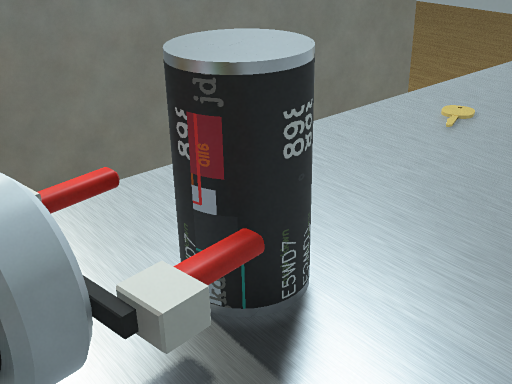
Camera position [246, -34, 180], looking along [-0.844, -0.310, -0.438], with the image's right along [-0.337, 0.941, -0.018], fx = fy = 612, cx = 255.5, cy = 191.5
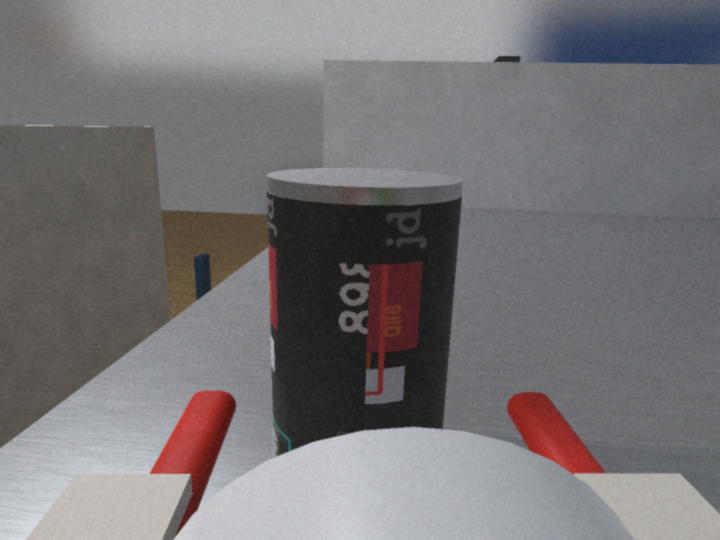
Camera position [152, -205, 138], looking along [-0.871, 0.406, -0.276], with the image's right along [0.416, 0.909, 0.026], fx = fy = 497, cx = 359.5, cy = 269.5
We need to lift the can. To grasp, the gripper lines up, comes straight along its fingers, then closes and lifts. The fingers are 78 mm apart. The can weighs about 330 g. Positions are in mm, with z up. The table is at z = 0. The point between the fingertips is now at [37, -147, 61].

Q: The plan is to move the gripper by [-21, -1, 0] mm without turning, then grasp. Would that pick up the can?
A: No

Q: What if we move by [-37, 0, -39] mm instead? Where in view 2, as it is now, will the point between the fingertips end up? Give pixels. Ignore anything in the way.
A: [326, 445]

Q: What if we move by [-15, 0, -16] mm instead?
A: [350, 422]
